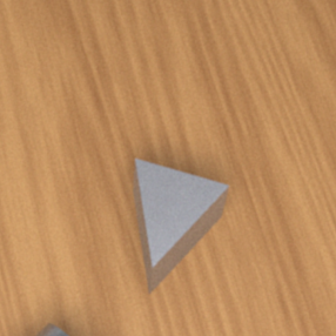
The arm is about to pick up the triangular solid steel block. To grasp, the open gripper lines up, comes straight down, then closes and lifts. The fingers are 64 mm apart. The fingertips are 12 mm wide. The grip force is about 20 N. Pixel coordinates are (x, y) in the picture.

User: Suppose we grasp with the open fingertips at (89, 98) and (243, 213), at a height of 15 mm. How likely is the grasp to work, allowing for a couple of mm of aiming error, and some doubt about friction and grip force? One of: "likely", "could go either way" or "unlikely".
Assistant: could go either way
